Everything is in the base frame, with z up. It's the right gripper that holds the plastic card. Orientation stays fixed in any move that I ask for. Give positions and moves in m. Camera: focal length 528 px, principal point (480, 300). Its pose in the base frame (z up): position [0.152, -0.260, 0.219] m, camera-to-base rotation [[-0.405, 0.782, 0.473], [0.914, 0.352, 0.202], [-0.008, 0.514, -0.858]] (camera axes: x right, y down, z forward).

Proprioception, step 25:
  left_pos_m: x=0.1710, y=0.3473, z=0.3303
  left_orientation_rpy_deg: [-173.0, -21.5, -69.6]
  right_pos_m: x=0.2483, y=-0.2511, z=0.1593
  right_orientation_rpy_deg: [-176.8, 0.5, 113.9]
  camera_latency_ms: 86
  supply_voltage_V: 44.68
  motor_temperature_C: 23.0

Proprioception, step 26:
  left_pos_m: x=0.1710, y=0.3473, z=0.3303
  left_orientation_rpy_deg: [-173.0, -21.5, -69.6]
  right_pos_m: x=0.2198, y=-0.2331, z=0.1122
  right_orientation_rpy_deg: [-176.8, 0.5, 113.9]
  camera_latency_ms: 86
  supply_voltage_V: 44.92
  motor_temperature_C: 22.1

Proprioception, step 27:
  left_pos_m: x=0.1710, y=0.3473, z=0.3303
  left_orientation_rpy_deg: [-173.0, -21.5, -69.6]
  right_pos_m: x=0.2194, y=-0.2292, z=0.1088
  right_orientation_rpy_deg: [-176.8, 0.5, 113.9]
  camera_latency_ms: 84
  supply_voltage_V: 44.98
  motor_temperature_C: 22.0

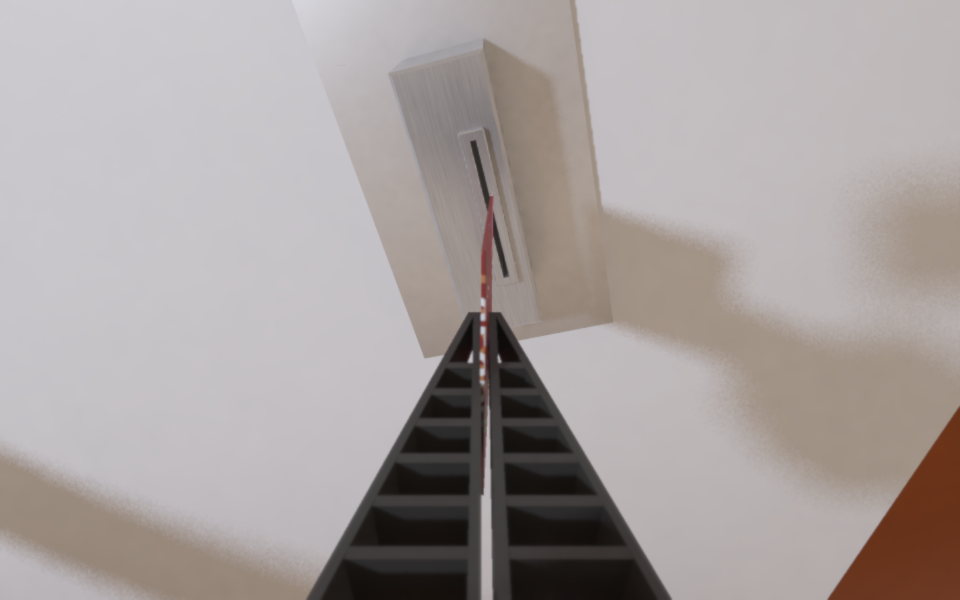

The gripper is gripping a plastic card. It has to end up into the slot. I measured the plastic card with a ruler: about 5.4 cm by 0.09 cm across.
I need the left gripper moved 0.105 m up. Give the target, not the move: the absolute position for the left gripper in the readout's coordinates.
x=0.1710, y=0.3473, z=0.4353
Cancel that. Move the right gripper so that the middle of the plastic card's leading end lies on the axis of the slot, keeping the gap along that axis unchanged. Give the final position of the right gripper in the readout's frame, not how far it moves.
x=0.2075, y=-0.2345, z=0.1088
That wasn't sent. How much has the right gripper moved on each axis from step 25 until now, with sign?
x=-0.0289, y=0.0219, z=-0.0505
